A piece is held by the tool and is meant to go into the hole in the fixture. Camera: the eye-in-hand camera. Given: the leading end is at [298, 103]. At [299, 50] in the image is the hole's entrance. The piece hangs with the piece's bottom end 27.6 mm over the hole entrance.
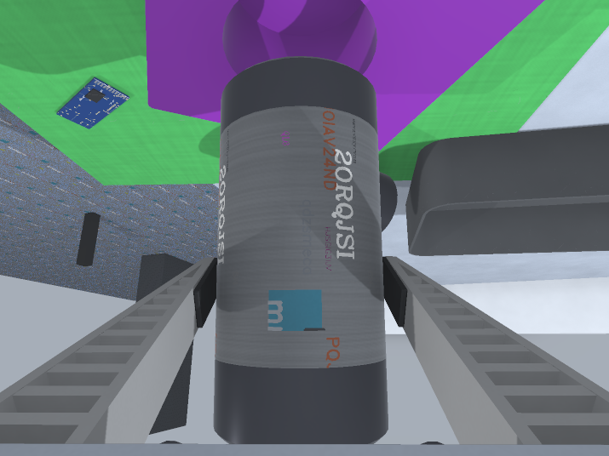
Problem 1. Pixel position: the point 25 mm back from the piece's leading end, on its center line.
[298, 158]
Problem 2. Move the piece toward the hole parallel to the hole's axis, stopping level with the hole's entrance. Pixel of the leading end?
[299, 50]
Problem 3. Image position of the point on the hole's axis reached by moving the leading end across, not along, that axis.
[298, 102]
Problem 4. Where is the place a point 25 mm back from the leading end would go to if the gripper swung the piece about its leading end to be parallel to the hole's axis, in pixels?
[297, 155]
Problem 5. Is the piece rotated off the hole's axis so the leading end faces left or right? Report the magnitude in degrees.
Left, 1.3°
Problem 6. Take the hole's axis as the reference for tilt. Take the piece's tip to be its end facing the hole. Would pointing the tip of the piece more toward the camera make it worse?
Yes
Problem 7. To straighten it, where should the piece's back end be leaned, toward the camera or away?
It should be leaned toward the camera.
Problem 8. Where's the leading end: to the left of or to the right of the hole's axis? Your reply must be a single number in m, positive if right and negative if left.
0.000
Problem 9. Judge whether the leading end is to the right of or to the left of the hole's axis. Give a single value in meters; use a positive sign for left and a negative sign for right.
0.000
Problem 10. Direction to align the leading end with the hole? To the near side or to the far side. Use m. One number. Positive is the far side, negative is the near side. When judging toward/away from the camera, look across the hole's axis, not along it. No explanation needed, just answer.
0.000
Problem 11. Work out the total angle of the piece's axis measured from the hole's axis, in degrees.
7.5°
